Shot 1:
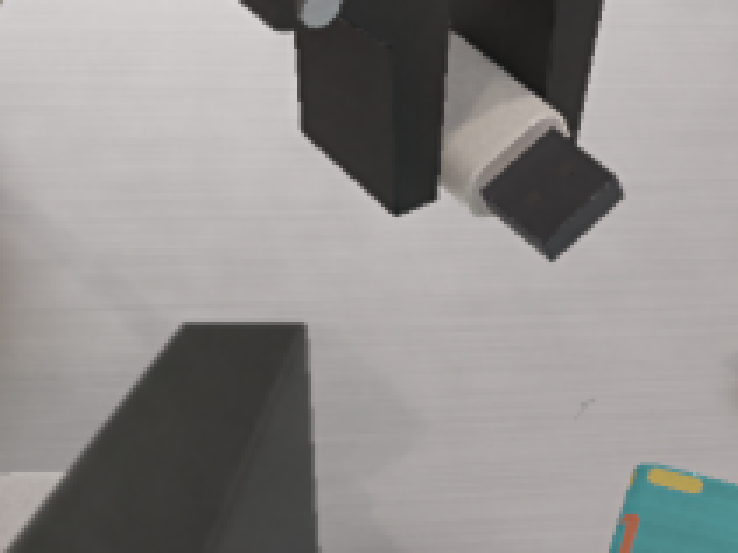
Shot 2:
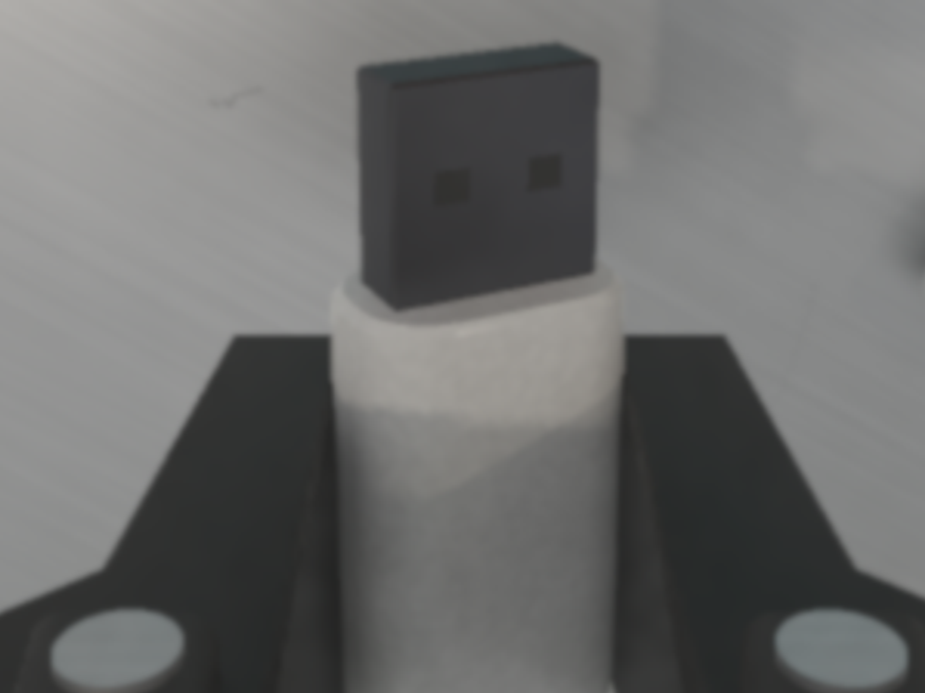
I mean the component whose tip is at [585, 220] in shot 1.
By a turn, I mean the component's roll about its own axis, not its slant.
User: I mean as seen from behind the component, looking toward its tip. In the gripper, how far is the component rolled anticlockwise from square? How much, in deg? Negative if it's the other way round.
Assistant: -27
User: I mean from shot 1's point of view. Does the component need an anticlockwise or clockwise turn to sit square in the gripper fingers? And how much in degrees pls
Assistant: 27 deg clockwise
